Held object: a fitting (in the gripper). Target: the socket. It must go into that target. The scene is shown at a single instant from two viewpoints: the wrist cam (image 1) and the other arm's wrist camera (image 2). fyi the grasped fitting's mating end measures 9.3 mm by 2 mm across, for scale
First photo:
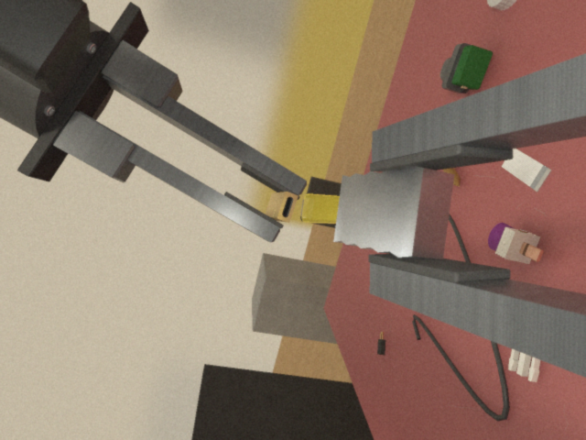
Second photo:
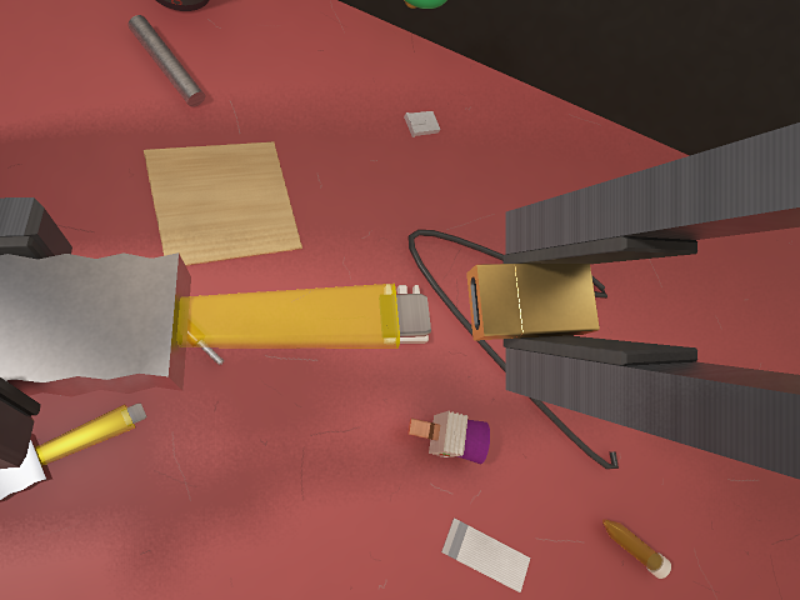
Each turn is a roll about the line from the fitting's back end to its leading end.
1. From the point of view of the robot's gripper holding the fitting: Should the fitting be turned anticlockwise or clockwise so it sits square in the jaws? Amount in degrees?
6.8° anticlockwise
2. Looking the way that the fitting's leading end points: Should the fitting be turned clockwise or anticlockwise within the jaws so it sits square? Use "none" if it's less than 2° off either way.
anticlockwise
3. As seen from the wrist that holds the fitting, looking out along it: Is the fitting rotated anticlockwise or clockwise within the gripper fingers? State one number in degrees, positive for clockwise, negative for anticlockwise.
6.8
